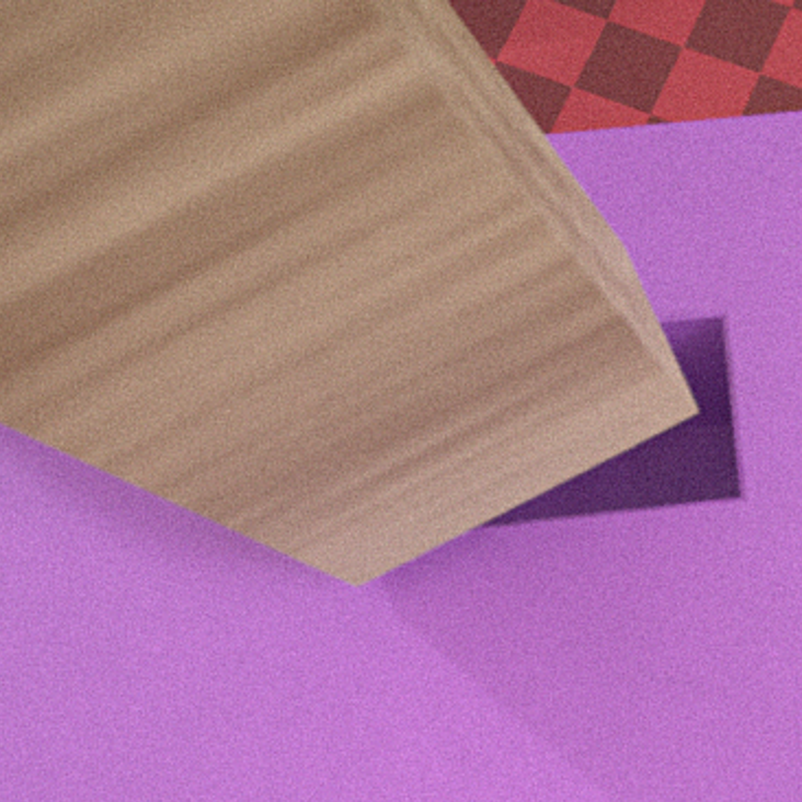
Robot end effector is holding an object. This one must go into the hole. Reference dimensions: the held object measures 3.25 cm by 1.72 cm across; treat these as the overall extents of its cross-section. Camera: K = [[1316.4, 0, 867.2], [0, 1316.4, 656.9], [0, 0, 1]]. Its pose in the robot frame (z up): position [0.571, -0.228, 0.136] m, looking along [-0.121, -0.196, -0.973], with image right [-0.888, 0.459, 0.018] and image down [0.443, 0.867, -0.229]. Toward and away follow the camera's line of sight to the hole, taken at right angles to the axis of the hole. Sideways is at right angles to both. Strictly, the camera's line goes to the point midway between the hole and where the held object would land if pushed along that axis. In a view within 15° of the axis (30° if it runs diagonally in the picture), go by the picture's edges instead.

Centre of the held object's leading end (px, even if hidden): (498, 420)
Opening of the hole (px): (546, 421)
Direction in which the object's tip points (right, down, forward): [0.19, 0.21, 0.96]
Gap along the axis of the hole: 4 mm
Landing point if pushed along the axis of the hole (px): (508, 437)
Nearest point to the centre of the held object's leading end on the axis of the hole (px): (536, 404)

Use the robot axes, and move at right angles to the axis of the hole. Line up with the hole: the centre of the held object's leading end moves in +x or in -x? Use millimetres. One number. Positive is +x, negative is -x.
-4

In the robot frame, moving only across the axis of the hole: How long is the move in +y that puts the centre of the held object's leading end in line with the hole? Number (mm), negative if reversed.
0

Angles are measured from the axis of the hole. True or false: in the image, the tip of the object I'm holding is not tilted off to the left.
True

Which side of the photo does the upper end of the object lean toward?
The left.

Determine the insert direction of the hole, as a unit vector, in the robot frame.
[0.00, 0.00, -1.00]

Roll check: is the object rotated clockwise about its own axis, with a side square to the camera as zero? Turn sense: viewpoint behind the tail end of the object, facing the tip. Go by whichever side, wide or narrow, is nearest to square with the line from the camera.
Yes

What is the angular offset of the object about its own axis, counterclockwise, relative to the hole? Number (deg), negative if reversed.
17.4

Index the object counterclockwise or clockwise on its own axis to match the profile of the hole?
Clockwise

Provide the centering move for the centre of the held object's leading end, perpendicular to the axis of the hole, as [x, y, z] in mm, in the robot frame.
[-3.5, 0.2, 0.0]
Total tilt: 12.0°
